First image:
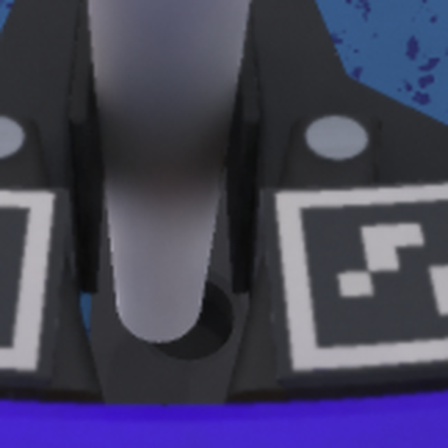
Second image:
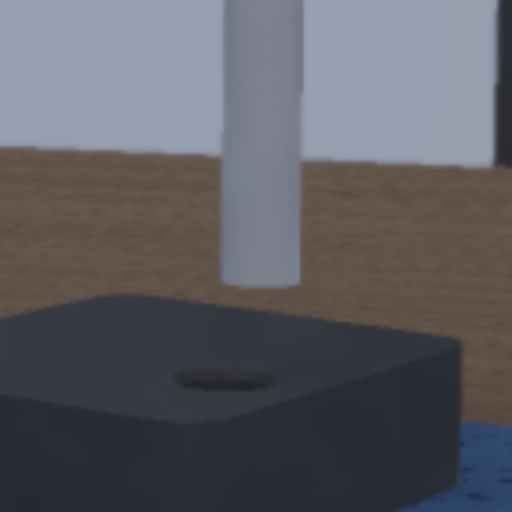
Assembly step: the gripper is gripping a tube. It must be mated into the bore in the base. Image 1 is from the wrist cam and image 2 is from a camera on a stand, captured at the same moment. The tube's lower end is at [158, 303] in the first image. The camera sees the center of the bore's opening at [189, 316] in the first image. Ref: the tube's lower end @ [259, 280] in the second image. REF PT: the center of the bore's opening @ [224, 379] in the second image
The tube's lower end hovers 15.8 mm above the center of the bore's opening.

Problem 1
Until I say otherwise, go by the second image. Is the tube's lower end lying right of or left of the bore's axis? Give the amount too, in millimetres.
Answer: Right, 5.2 mm
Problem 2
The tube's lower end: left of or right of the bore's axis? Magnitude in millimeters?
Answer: Right, 5.2 mm
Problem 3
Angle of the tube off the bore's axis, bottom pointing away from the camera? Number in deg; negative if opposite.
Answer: 0
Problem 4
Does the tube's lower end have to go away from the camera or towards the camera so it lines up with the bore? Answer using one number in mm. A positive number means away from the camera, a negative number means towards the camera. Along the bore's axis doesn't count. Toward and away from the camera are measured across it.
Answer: 0.9
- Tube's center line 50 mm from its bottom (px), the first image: [162, 188]
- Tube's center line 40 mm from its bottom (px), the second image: [263, 22]
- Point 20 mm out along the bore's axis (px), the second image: [226, 252]
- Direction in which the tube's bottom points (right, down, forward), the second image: [-0.01, 1.00, 0.08]
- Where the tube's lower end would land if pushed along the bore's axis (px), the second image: [258, 381]
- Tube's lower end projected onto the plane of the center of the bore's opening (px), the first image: [158, 327]
